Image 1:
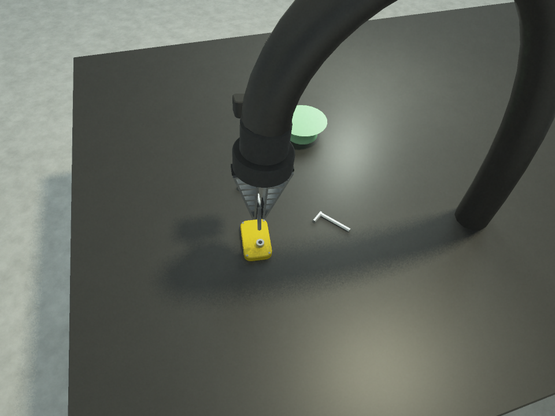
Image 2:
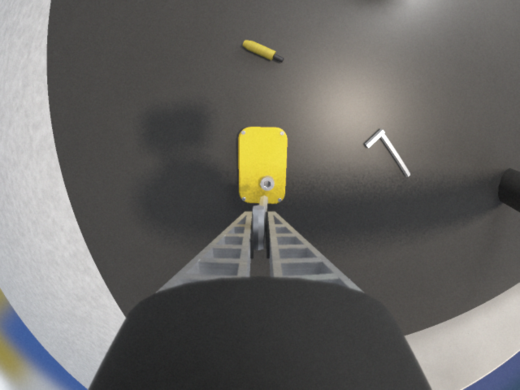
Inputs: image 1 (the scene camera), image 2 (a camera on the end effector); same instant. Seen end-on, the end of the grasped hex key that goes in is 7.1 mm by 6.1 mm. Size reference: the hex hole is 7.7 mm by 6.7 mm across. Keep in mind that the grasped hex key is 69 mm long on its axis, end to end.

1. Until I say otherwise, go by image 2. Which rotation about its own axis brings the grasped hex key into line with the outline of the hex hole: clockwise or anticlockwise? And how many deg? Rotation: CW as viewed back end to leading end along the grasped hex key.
Hard to tell from this view: somewhere between 12 deg clockwise and 24 deg anticlockwise. A closer look or another angle would help.

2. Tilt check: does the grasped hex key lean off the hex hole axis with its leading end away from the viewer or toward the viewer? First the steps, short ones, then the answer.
If it were straight, the grasped hex key would be seen about 21° from end-on
It's seen about 23° from end-on
Its back end leans 23 - 21 = 2° away from the viewer, so its leading end points toward the viewer
Answer: toward

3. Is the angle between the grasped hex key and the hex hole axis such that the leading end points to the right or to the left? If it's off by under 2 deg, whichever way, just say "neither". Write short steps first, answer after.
Leading end at (264, 198)
50 mm back along its center line: (260, 228)
If it were straight, that would be at (260, 225)
The difference has a component of 0.1 px to the left
At about 1.52 px/mm, that's 0.1 / 1.52 = 0.1 mm
Its back end leans asin(0.1 / 50) = 0° that way
Answer: neither

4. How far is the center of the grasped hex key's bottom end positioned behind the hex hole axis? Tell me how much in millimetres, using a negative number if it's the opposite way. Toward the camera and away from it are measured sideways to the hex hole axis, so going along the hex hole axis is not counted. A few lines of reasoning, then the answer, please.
Image 2: leading end at (264, 198), hex hole at (267, 184)
Image 1: leading end at (259, 229), hex hole at (260, 242)
Let g be the gap along the axis, d the offset away from image 2's camera, and s the offset to the right in image 2
s ≈ -1.4 mm
In image 2 it looks 12.9 mm out along the axis: 0.29 g + 0.96 d + 0.01 s = 12.9
In image 1 it looks 22.1 mm out along the axis: 0.55 g - 0.83 d + 0.04 s = 22.1
Solving: g = 41.6 mm, d = 0.9 mm
Answer: 0.9

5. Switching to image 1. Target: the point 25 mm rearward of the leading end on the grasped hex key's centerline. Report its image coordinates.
(259, 220)

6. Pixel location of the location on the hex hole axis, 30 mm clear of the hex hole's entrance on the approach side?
(260, 232)

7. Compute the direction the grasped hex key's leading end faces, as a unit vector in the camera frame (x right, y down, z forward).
[-0.03, 0.58, 0.81]

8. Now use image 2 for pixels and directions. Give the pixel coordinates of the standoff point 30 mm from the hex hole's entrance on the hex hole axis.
(266, 193)

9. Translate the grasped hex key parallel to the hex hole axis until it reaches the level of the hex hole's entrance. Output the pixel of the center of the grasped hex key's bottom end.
(265, 184)

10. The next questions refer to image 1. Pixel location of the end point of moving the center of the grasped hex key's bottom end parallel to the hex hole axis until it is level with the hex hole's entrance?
(259, 242)
